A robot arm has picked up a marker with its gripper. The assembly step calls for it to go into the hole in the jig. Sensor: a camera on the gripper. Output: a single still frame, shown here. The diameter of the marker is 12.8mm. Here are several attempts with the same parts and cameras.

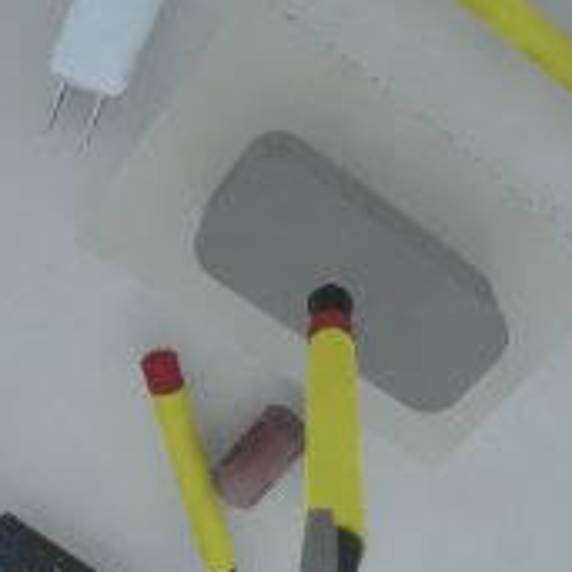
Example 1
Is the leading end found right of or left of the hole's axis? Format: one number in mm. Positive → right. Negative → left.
0.0

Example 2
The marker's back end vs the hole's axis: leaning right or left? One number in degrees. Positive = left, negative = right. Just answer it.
0

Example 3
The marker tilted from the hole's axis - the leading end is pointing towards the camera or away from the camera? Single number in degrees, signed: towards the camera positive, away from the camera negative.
0

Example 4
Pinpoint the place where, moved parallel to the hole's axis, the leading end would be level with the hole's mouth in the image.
(330, 306)

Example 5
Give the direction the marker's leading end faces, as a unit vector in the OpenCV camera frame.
[-0.01, -0.62, 0.79]

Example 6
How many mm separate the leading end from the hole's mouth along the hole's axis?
14.9 mm

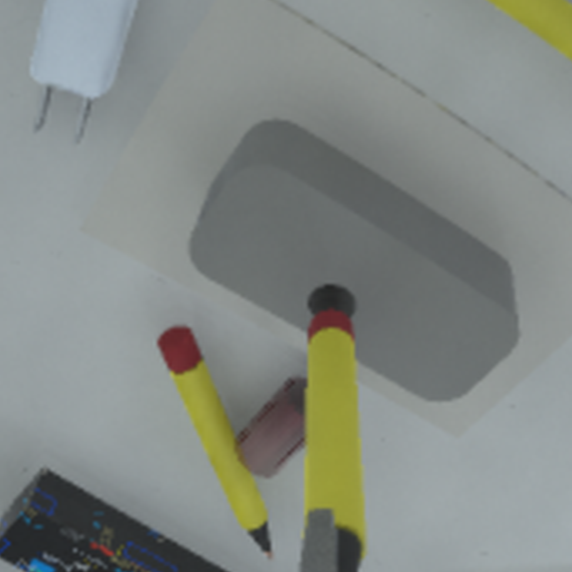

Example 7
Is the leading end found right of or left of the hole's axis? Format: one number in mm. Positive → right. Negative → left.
0.6

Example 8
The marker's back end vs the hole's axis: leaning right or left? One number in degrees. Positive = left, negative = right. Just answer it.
-4

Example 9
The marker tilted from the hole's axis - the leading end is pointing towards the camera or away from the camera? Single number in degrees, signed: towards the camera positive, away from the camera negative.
-11

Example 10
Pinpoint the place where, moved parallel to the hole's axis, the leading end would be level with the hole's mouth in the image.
(333, 310)

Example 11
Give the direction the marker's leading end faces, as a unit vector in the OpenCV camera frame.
[-0.01, -0.62, 0.79]

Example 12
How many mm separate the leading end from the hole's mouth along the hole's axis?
8.8 mm

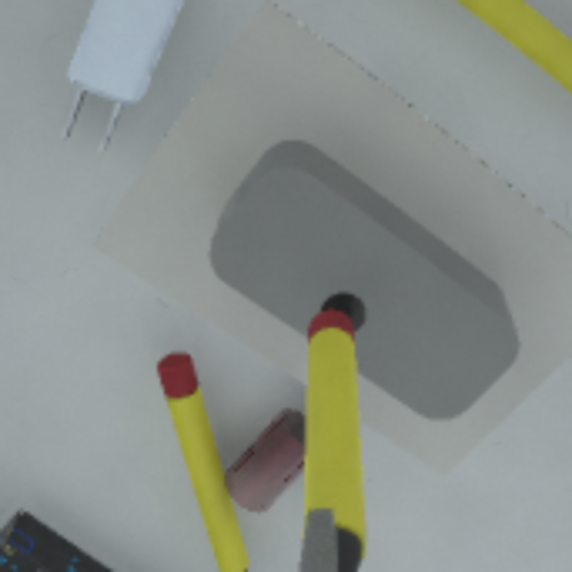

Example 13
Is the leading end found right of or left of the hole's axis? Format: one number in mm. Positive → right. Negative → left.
-3.6

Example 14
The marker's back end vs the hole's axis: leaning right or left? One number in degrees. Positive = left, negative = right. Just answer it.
-1

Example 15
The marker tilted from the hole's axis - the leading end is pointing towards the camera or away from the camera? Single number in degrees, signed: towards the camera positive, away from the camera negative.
0

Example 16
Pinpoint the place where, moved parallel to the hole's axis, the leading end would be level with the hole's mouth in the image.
(331, 302)

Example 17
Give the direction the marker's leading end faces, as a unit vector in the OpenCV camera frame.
[-0.01, -0.62, 0.79]

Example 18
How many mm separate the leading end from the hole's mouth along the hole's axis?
17.0 mm

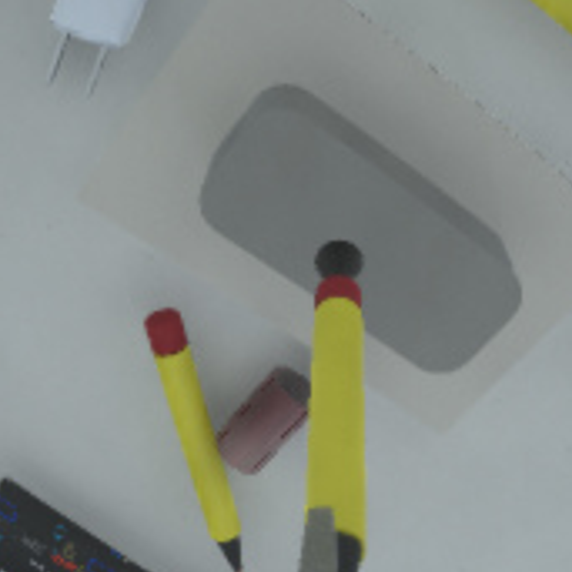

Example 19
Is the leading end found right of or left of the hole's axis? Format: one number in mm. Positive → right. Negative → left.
-0.5

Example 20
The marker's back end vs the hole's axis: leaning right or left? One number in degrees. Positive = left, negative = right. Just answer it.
1

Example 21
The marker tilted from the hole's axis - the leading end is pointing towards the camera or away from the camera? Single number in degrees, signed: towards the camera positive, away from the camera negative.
6

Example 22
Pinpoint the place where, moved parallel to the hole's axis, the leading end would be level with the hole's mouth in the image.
(337, 270)

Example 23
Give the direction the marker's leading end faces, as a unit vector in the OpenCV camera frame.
[0.01, -0.71, 0.70]

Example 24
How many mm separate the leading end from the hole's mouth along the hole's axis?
15.0 mm

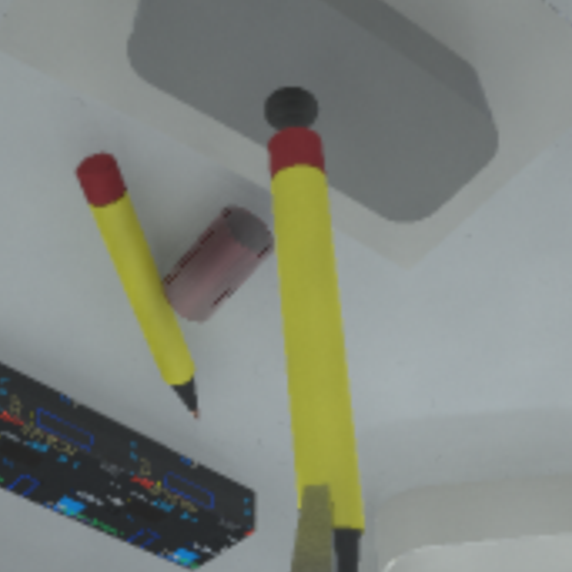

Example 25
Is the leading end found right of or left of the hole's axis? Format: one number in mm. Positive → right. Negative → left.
0.5

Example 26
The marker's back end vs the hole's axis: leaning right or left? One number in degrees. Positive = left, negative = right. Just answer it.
-2

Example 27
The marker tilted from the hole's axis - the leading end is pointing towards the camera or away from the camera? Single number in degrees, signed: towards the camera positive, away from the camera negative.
19

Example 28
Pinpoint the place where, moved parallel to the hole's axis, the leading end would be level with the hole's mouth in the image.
(292, 102)

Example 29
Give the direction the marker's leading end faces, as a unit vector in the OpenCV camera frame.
[-0.09, -0.96, 0.26]

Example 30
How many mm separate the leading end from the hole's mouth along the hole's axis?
18.3 mm
